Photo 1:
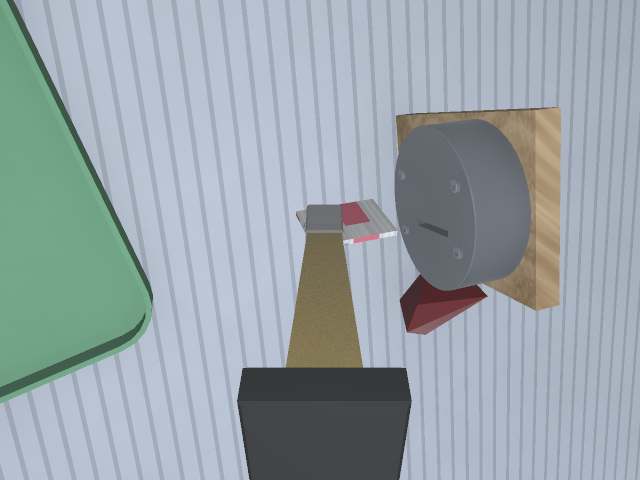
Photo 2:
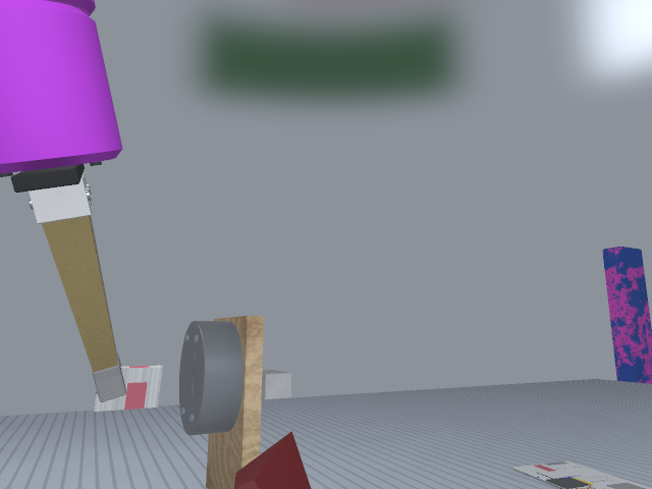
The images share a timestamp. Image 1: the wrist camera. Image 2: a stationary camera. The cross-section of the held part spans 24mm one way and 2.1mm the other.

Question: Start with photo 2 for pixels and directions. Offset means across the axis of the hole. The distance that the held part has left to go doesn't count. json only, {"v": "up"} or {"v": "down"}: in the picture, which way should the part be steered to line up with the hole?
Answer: {"v": "up"}
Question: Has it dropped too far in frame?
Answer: Yes
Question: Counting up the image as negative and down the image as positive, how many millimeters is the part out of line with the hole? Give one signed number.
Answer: +5.7 mm
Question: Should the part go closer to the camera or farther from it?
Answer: Closer
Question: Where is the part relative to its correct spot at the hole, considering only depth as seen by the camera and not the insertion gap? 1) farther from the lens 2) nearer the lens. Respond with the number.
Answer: 1
